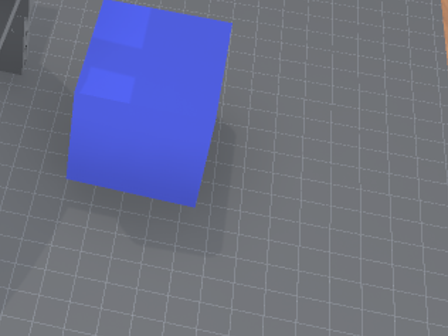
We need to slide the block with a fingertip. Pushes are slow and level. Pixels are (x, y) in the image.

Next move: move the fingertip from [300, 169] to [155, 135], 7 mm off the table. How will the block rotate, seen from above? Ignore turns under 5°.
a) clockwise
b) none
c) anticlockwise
b
